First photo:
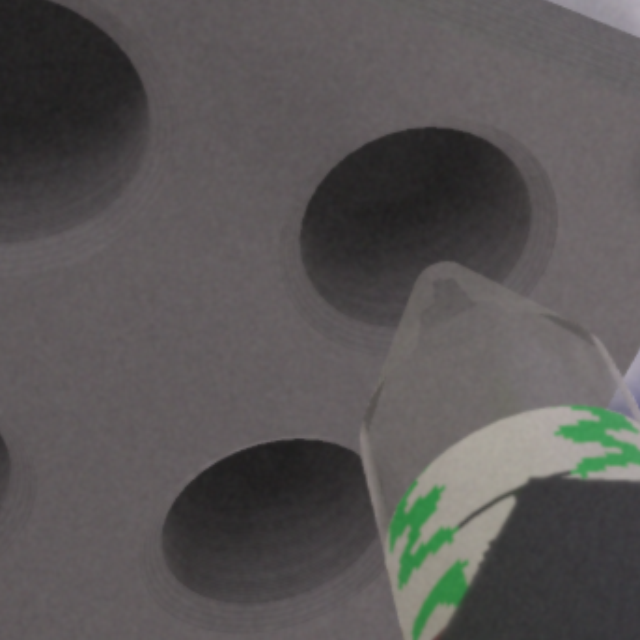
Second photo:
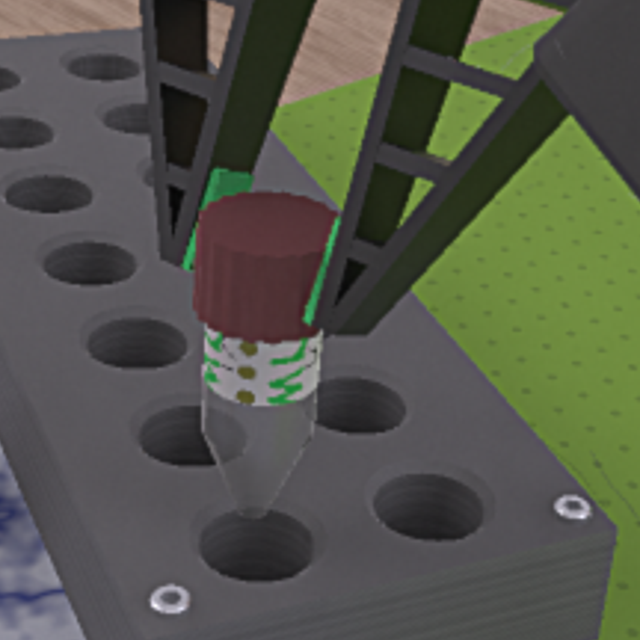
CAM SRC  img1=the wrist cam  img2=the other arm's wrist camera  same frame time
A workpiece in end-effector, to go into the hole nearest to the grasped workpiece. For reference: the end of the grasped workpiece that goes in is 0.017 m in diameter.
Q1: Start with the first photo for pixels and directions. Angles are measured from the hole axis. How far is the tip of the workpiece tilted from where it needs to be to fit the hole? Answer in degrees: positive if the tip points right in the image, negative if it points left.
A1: +2°
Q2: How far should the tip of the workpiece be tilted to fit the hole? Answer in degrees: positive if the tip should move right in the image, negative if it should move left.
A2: -2°
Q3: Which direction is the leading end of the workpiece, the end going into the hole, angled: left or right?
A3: right
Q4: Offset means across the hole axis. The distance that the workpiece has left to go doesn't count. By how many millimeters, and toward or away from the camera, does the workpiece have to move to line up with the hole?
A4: 1.3 mm toward the camera.
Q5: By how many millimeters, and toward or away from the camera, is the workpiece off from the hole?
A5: 1.3 mm away from the camera.
